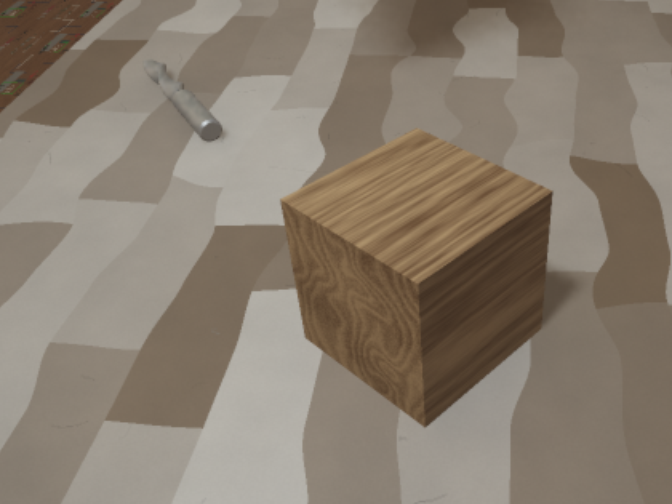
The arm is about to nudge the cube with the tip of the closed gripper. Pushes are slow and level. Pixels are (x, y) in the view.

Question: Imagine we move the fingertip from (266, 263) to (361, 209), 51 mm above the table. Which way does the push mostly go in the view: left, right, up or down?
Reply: right

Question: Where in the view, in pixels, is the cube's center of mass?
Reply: (420, 269)

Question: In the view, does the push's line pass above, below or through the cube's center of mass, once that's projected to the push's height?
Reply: Above it

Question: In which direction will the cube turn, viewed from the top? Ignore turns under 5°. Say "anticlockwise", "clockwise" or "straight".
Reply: clockwise
